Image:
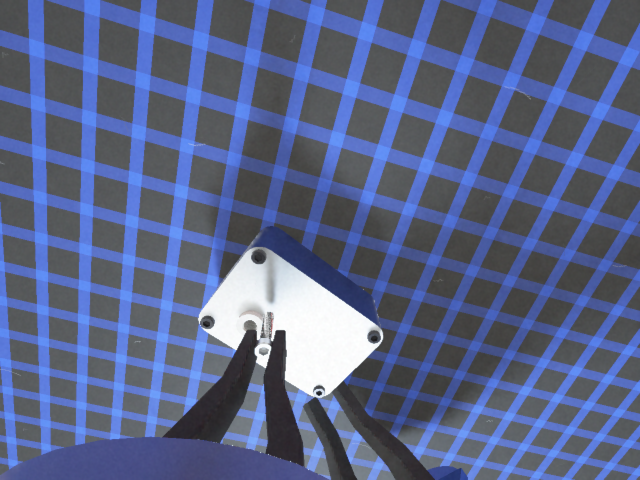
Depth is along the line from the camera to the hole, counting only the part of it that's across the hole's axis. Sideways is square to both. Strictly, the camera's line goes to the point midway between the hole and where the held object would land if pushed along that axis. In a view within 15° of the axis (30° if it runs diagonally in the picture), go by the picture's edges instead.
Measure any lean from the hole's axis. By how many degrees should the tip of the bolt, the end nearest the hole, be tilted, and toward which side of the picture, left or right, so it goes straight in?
5° to the right

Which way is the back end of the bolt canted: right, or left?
It's canted right.

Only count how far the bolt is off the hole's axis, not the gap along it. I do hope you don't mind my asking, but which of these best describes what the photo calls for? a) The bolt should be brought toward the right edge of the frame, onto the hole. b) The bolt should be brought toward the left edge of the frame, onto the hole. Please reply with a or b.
b

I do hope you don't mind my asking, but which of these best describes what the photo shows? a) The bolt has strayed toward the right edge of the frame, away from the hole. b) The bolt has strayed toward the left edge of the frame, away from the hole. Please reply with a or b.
a

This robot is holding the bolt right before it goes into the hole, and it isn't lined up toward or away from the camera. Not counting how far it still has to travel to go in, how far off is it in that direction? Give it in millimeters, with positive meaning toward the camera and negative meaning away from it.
+9.0 mm
